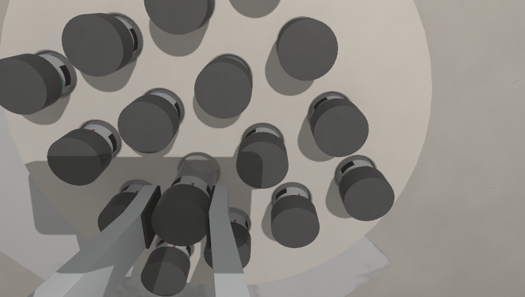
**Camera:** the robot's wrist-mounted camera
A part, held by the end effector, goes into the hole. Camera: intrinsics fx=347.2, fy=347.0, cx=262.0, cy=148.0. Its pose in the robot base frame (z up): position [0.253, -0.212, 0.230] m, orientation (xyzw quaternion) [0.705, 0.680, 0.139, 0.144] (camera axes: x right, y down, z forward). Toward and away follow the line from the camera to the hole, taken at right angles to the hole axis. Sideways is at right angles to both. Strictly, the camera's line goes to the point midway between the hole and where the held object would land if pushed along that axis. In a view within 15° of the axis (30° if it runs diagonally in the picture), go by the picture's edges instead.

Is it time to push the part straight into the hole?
Yes. It's lined up and straight, so push it straight in.
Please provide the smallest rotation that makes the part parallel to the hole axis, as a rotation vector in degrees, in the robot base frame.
[0, 0, 0]
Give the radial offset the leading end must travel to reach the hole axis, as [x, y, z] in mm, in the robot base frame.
[-0.1, 0.1, 0.0]
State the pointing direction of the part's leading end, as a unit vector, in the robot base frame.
[0.00, 0.00, -1.00]
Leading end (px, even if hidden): (198, 172)
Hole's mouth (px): (198, 171)
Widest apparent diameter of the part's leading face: 33 px
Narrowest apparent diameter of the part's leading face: 29 px
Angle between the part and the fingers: 0°
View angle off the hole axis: 29°
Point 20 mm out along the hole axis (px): (193, 187)
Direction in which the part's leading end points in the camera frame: [0.00, -0.40, 0.92]
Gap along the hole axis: 0.2 mm
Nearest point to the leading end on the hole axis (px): (198, 172)
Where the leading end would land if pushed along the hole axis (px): (198, 172)
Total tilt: 0°
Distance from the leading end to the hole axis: 0.2 mm
